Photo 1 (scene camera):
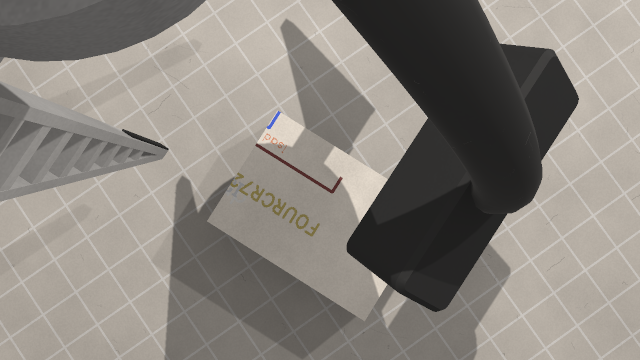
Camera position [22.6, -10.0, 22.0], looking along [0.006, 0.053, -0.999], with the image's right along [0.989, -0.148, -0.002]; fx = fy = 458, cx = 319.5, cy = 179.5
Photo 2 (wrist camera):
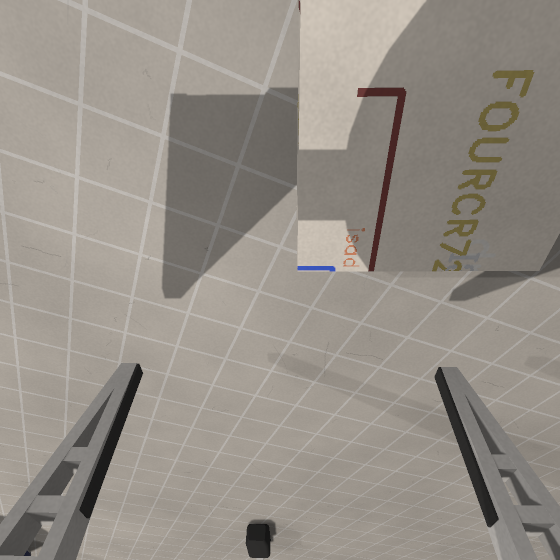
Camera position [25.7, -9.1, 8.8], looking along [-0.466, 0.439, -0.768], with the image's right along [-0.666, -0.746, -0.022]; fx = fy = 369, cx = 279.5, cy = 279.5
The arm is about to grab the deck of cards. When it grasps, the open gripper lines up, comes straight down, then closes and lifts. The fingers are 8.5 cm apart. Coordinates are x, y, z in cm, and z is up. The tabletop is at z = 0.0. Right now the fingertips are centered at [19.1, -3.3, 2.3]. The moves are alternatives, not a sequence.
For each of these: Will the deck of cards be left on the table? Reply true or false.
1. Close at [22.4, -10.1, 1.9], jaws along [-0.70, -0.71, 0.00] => true
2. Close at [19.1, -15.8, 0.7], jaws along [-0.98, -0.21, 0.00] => true
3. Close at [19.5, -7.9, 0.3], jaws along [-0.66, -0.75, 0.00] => false
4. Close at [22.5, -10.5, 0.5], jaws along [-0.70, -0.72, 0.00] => false
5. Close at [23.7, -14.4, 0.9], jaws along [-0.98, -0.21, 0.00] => true
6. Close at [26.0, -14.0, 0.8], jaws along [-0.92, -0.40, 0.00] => true
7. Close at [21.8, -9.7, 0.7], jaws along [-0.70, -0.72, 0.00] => false
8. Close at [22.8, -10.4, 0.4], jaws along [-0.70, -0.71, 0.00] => false
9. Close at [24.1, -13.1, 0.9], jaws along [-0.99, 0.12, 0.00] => true
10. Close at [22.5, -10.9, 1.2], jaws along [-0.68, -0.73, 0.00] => false
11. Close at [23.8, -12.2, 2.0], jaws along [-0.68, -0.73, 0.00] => true
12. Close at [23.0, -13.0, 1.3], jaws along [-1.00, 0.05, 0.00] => true
